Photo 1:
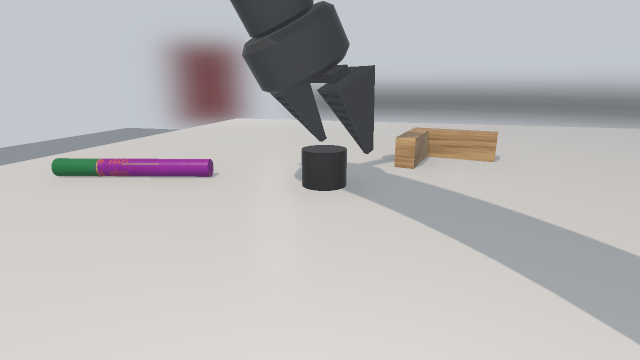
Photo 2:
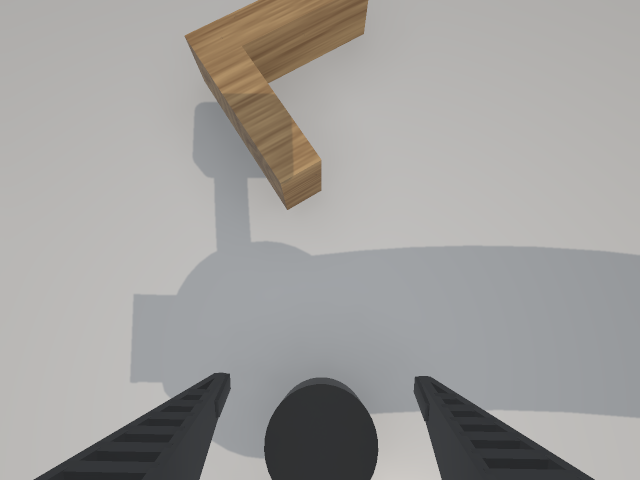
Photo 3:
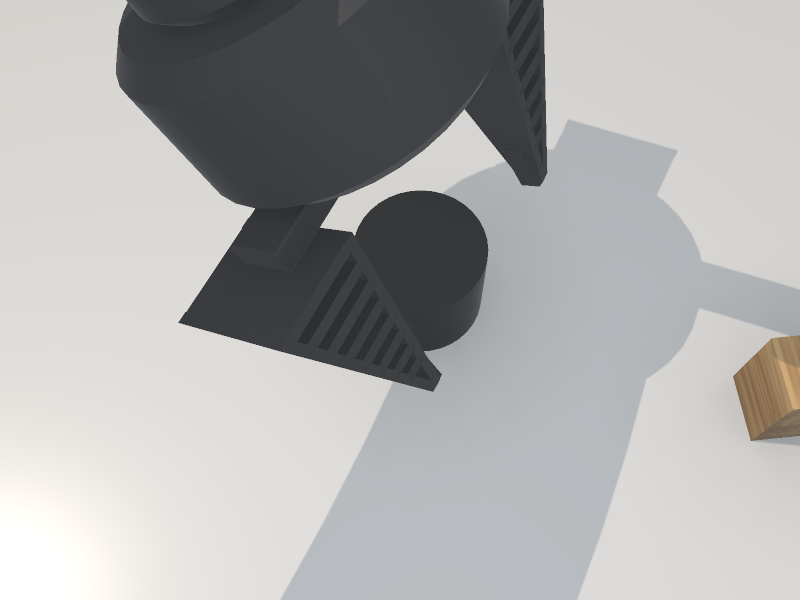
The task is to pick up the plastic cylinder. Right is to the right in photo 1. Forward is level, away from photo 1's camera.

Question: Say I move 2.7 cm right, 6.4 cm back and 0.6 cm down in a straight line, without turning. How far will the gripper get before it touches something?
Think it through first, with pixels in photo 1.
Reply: Path of the gripper's tip: (343, 145) to (391, 170)
Height above the table: 3.1 cm to 2.5 cm
After 1.8 cm, a finger hits the plastic cylinder at (328, 144).
Answer: About 1.8 cm
